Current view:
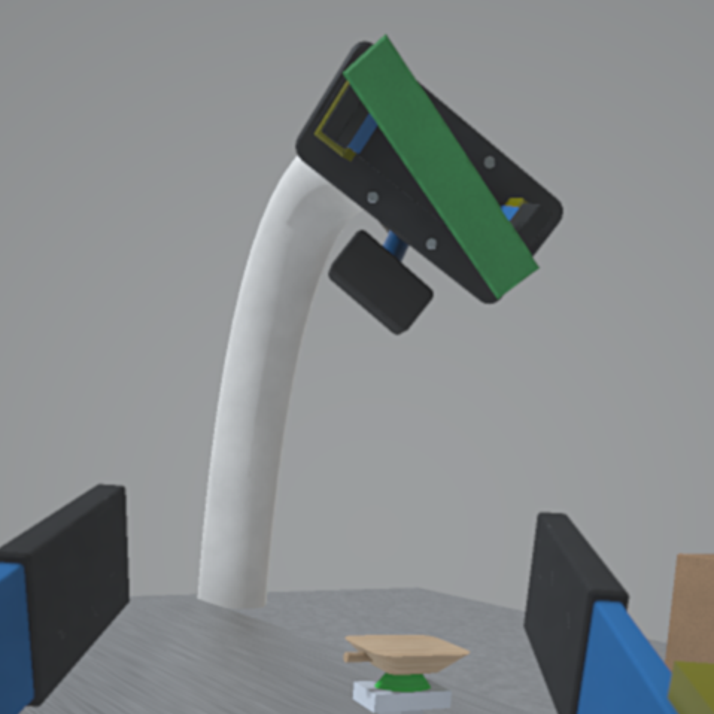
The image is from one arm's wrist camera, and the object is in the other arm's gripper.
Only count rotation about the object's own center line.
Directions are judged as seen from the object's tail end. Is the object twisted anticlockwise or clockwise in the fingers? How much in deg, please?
Anticlockwise, 16°
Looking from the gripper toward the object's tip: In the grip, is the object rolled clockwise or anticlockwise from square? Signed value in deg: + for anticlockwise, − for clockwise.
16
